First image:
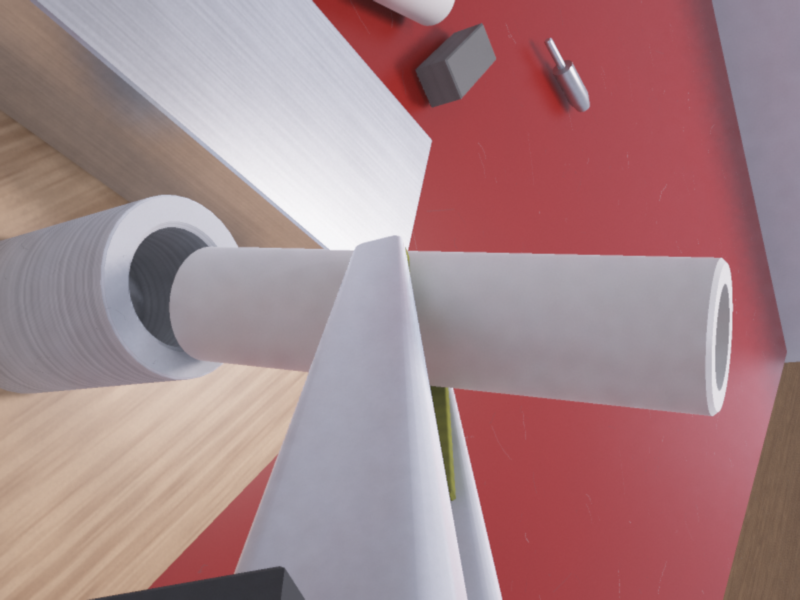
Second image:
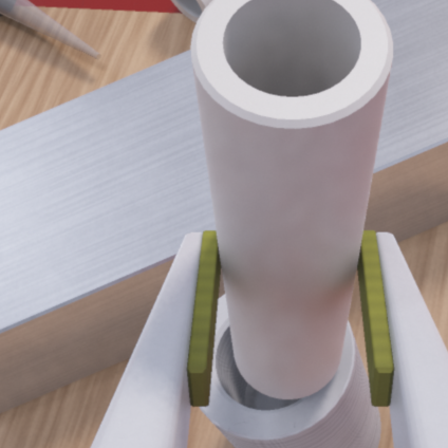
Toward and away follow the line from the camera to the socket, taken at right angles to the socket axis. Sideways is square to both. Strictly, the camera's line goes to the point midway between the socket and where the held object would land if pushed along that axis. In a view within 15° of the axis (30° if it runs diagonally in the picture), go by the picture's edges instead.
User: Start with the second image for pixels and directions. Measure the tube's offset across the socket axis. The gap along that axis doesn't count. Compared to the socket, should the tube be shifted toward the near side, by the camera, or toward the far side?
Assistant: Toward the far side, 2.3 mm.

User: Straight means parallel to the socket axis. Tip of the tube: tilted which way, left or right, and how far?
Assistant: 10° to the left

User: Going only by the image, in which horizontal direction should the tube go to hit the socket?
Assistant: Leftward

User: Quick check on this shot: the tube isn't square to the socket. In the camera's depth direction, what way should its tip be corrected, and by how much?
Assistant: Toward the camera, 6°
